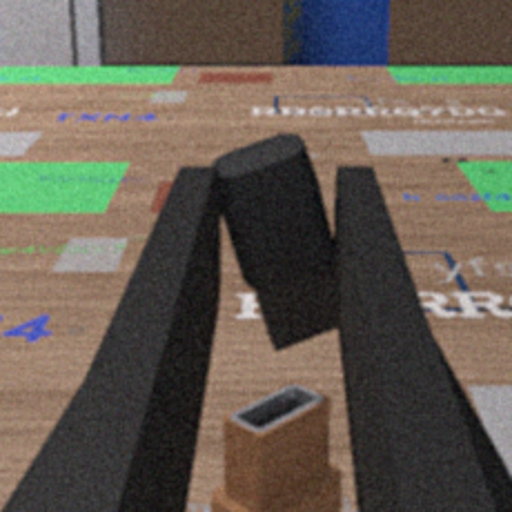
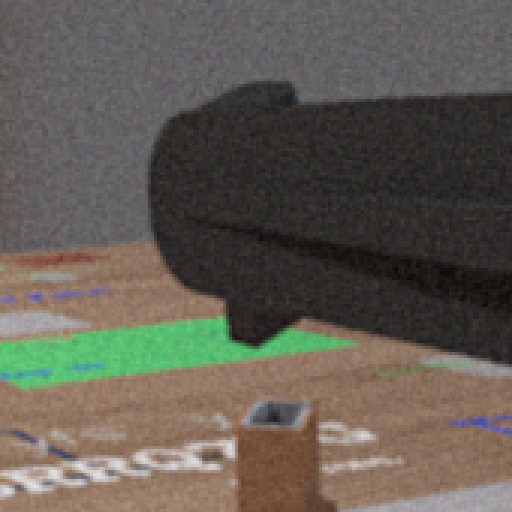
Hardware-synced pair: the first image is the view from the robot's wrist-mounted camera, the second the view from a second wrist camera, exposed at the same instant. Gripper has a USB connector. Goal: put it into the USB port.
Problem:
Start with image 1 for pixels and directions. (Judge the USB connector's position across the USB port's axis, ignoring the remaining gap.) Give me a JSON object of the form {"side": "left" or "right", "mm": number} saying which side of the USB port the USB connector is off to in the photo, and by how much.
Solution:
{"side": "right", "mm": 4.6}
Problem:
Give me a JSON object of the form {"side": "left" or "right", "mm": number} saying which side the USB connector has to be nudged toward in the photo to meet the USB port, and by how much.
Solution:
{"side": "left", "mm": 4.6}
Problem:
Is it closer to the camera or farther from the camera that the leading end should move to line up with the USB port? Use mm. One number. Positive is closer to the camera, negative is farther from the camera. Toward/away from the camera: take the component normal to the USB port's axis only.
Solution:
6.9
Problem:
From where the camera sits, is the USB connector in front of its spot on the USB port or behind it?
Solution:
behind
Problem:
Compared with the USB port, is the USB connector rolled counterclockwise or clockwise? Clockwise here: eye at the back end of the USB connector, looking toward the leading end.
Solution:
Clockwise
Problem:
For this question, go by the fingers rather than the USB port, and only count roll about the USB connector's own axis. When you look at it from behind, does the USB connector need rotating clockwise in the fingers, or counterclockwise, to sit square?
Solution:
clockwise
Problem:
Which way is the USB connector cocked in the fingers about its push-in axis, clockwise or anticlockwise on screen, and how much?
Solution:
anticlockwise, 17°
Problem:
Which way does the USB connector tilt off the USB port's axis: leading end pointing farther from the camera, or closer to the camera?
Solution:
Farther
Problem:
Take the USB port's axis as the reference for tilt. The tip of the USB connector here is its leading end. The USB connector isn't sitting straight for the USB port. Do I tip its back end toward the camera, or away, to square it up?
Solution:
Away
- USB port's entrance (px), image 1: (277, 407)
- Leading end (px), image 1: (308, 330)
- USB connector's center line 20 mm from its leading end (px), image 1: (277, 221)
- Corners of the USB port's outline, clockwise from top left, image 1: (234, 416), (294, 386), (318, 397), (259, 429)
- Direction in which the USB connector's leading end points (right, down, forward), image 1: [0.23, 0.83, 0.51]
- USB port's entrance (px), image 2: (277, 413)
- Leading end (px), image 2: (272, 327)
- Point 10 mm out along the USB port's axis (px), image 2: (273, 331)
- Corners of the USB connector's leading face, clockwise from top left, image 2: (227, 342), (287, 303), (316, 312), (256, 351)
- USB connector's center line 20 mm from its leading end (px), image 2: (255, 183)
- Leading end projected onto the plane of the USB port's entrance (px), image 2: (275, 398)
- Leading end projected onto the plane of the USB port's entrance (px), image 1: (308, 385)
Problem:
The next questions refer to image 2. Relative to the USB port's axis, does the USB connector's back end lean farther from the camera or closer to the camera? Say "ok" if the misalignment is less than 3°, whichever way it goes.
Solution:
Closer
